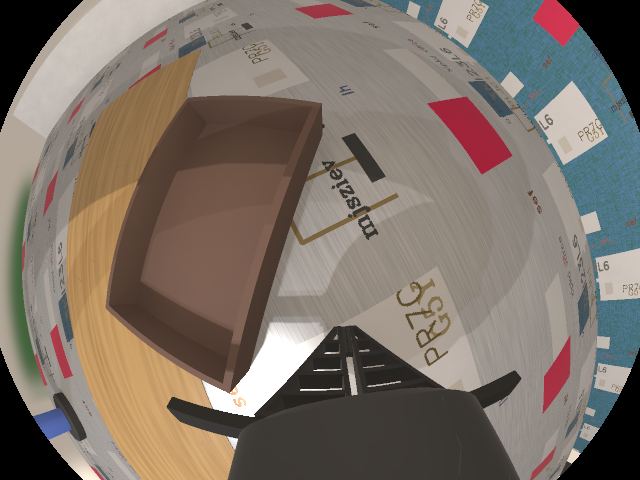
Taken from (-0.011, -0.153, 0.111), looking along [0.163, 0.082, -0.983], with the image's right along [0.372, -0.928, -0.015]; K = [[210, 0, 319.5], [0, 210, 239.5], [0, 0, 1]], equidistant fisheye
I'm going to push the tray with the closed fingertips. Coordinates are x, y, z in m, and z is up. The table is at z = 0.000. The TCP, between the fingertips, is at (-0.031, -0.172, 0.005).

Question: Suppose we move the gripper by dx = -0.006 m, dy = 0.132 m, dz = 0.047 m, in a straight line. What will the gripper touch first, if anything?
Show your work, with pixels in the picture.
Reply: Path of the gripper's tip: (344, 328) to (95, 227)
Height above the table: 0.005 m to 0.052 m
After 0.034 m, a finger hits the tray at (245, 320).
Answer: The tray

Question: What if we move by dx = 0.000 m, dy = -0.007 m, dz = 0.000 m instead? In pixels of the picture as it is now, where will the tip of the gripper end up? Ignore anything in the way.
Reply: (357, 333)

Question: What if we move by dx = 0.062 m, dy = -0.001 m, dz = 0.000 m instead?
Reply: (388, 217)
